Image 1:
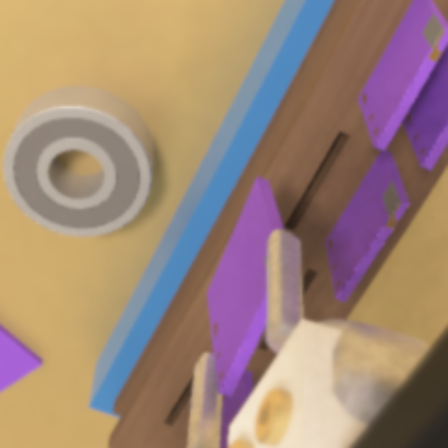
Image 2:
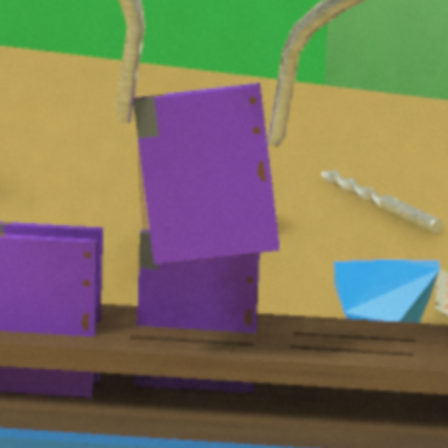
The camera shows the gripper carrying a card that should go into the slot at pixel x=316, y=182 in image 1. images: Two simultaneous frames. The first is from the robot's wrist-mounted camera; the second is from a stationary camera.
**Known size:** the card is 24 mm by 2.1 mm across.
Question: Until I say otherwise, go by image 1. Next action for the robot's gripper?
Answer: Swing the card's rear end 5° left and 8° farther from the camera, pivoting on its leading end. Twist it 3° clockwise, as seen from its rear end. Move the card 0.016 m right and 0.003 m farther from the camera. Then slide it straight in.

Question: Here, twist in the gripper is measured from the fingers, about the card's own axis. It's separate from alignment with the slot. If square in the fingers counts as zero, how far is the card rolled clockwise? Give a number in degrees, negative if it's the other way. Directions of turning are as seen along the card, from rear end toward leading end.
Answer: 0
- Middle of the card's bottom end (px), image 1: (236, 237)
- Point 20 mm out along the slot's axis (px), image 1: (326, 238)
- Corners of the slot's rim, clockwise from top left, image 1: (339, 130), (350, 135), (293, 231), (283, 227)
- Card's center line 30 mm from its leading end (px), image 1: (254, 325)
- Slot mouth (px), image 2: (192, 340)
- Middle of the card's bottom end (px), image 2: (217, 256)
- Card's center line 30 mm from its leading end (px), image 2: (197, 101)
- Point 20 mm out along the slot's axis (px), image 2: (195, 242)
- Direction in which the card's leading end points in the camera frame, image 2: [0.13, 0.95, 0.27]
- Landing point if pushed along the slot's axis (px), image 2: (212, 365)
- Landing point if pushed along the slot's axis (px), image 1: (234, 176)

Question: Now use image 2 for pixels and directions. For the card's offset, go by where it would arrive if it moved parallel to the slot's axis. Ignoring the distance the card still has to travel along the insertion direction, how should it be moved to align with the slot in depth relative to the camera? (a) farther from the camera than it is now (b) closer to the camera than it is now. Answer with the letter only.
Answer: a

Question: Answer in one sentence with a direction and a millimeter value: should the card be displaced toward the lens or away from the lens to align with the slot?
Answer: It should be displaced 16 mm away from the lens.

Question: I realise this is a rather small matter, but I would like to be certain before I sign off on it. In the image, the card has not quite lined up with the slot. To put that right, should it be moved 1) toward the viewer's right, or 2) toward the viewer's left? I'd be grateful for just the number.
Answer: 2

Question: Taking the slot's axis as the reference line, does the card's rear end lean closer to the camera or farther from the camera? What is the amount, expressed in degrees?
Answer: Farther, 1°
